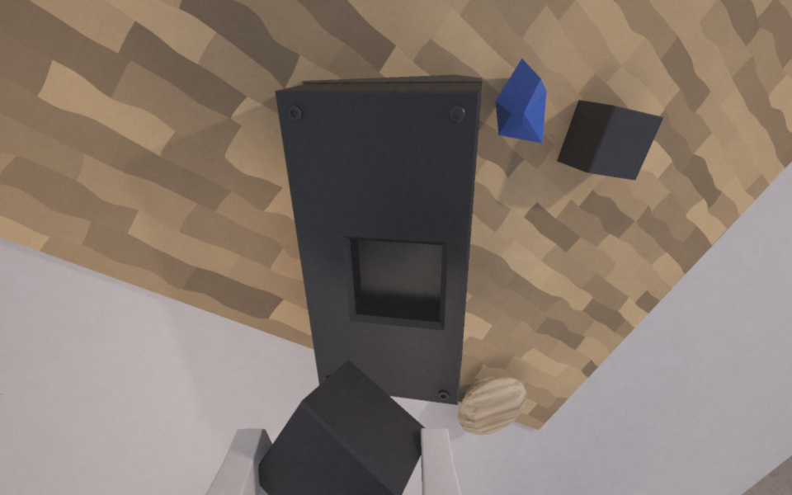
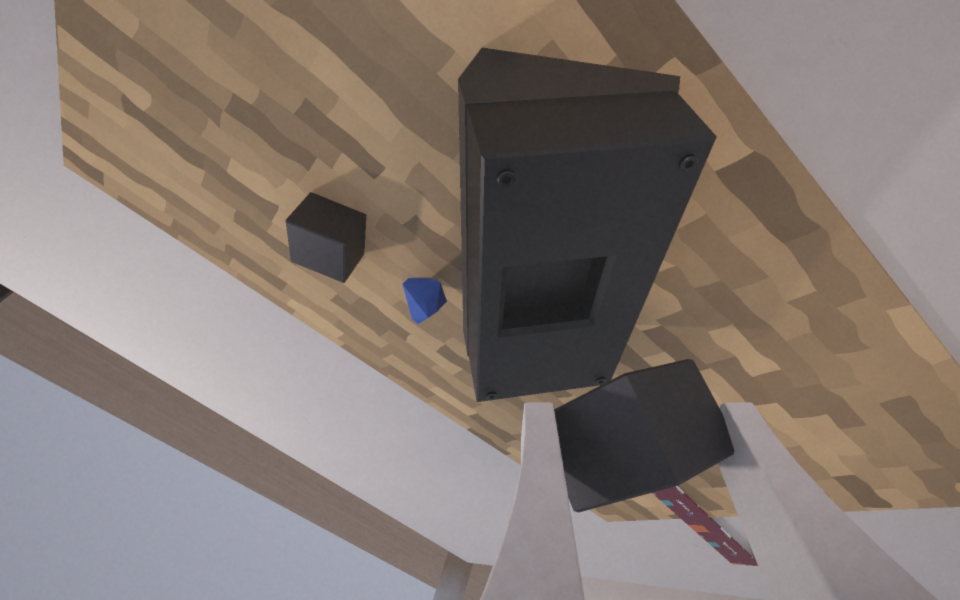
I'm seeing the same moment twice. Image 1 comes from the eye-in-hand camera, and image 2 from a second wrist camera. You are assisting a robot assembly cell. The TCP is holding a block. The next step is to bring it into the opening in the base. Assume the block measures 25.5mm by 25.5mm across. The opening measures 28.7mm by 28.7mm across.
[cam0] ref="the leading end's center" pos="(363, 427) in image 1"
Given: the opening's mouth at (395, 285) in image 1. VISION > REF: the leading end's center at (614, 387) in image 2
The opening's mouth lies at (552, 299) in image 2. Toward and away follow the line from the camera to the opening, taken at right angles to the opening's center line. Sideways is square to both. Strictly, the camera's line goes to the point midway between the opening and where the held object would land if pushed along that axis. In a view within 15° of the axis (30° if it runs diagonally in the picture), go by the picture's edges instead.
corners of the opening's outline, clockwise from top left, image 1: (348, 241), (441, 247), (438, 325), (354, 317)
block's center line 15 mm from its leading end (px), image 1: (332, 468)
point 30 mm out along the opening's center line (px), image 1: (372, 348)
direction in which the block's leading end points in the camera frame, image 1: [0.37, -0.15, 0.92]
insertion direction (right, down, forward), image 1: [0.18, -0.45, 0.87]
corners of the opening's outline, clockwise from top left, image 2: (508, 271), (609, 260), (589, 323), (503, 333)
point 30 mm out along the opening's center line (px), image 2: (582, 387)
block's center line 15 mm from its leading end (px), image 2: (645, 455)
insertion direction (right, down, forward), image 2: [-0.16, -0.75, 0.64]
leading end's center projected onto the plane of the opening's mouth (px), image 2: (564, 259)
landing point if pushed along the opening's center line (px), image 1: (393, 326)

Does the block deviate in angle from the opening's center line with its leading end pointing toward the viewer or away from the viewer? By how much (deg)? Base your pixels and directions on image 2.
20° toward

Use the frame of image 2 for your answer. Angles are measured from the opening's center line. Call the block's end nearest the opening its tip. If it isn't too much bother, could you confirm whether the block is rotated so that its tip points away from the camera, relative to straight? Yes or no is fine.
No

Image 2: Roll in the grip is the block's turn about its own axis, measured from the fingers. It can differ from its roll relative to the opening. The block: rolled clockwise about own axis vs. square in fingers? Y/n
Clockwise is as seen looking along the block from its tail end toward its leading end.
yes

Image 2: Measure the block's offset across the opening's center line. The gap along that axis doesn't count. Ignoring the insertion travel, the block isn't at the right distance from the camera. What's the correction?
Move it farther from the camera.

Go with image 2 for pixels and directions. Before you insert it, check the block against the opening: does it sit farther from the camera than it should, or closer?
Closer

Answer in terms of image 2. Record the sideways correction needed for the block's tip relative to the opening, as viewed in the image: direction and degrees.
Right, 4°

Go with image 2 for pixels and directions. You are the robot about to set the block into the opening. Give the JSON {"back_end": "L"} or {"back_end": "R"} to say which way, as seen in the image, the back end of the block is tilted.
{"back_end": "R"}

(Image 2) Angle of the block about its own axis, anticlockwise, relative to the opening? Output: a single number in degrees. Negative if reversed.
-30

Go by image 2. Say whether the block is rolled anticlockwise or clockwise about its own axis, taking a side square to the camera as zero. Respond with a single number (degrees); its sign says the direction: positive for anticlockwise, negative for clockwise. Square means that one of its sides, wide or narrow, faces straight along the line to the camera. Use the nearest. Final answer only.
36

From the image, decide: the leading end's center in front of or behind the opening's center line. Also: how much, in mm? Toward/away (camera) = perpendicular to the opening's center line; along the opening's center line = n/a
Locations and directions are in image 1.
16.3 mm behind

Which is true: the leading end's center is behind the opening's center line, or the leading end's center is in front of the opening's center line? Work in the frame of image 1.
behind

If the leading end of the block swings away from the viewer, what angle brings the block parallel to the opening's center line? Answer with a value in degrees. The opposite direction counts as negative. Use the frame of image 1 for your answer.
-13
